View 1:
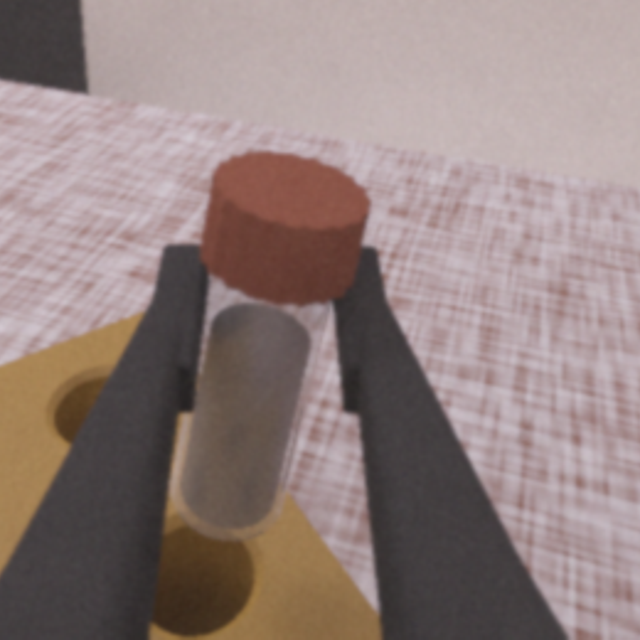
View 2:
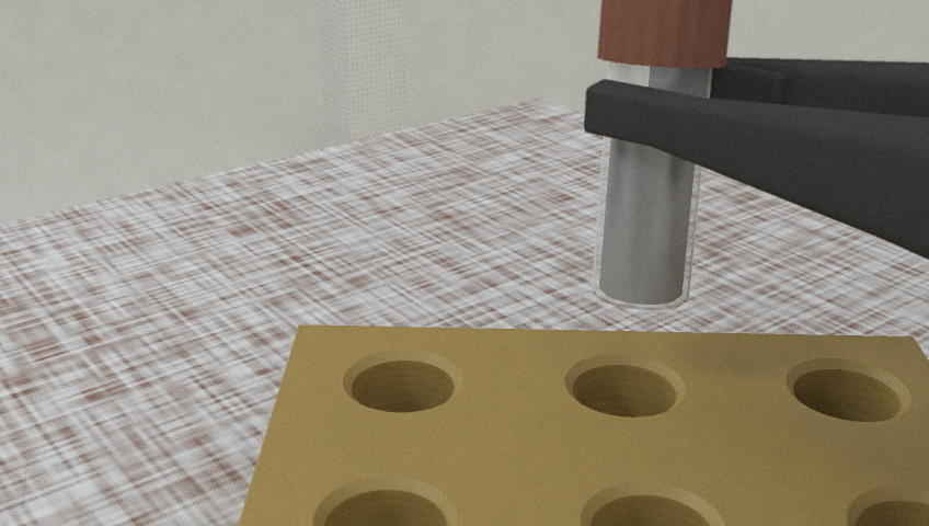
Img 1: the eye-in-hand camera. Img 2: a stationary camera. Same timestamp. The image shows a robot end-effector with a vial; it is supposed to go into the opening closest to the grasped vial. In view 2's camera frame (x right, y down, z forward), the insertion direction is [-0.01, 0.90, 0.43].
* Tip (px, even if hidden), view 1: (226, 495)
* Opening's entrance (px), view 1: (195, 570)
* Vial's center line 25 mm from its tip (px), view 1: (250, 384)
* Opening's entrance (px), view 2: (624, 384)
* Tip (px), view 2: (639, 297)
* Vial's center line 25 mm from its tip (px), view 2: (649, 183)
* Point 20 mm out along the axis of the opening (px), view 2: (631, 303)
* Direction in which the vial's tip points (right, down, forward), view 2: [-0.05, 0.96, 0.26]
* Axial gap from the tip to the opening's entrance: 18.6 mm
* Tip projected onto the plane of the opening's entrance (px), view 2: (633, 371)
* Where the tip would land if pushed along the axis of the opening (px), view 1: (227, 565)
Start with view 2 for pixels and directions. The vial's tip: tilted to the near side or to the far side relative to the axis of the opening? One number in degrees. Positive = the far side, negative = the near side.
-11
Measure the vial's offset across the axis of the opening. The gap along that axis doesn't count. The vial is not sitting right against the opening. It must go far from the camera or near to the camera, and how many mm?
Near to the camera, by 5.9 mm.
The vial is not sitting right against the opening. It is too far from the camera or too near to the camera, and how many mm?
Too far from the camera, by 5.9 mm.
